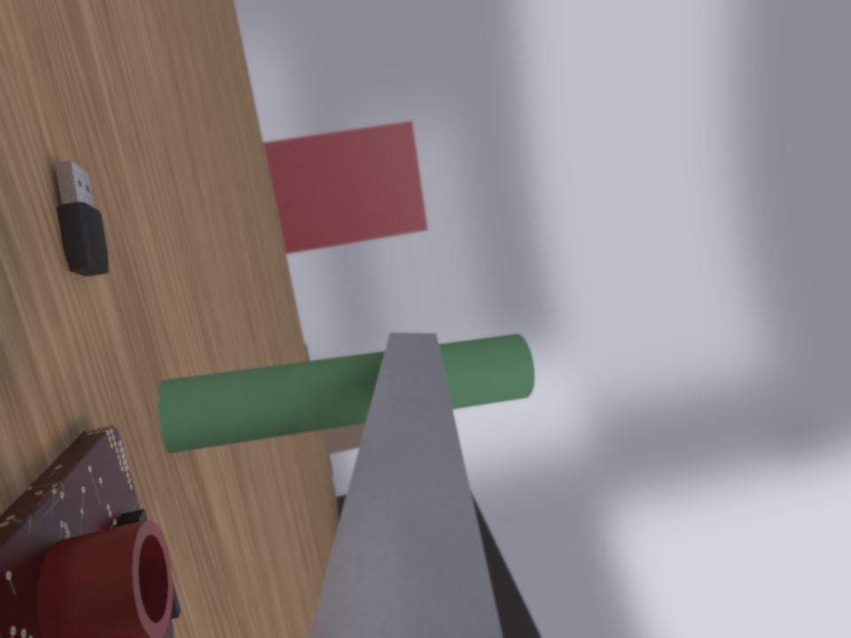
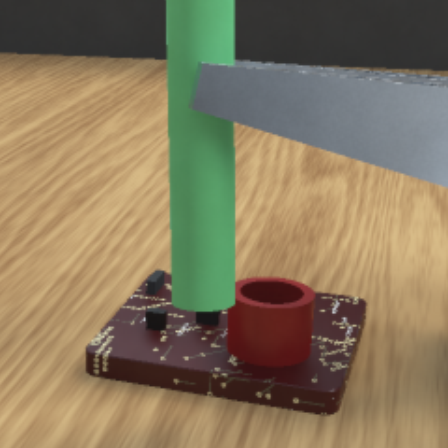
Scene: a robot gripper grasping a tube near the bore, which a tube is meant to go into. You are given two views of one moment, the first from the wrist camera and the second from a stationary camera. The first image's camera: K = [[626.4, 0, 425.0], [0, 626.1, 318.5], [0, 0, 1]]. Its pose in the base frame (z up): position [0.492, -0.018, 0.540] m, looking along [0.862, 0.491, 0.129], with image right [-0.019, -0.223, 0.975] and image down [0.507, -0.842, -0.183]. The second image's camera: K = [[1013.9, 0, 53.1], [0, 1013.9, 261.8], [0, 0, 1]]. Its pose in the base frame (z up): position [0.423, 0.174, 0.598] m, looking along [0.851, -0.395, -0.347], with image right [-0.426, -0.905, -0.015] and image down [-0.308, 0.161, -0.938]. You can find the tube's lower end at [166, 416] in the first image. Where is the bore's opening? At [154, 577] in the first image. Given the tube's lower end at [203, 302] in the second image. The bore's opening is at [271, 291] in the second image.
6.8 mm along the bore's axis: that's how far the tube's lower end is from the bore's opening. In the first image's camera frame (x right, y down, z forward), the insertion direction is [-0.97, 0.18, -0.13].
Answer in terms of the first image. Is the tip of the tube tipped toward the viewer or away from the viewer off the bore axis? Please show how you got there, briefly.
If it were straight, the tube would be seen about 74° from end-on
It's seen about 79° from end-on
Its rear end leans 79 - 74 = 5° away from the viewer, so its tip points toward the viewer
Answer: Toward
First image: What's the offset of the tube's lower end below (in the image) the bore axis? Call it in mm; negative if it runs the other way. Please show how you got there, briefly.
Tip at [166, 416], bore at [154, 577]
Gap along the axis ≈ 6.8 mm
Pushed straight in, it lands at [133, 422]
Its miss has a component of 156.2 px toward the top of the picture
Scale that way ≈ 4.91 px/mm
Offset = 156.2 / 4.91 = 31.8 mm
Answer: -31.8
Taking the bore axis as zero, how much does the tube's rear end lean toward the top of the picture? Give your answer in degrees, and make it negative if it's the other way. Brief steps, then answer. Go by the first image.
Tip at [166, 416]
50 mm back along its center line: [396, 383]
If it were straight, that would be at [396, 371]
The difference has a component of 10.1 px toward the bottom of the picture
At about 4.4 px/mm, that's 10.1 / 4.4 = 2.3 mm
Its rear end leans asin(2.3 / 50) = 3° that way, so its tip points toward the top of the picture
Answer: -3
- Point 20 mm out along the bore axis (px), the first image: [253, 555]
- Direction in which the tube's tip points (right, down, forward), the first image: [-0.97, 0.12, -0.21]
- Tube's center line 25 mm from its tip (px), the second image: [202, 203]
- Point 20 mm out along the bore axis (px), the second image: [276, 222]
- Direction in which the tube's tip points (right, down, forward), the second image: [0.05, 0.97, 0.25]
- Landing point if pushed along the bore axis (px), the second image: [202, 327]
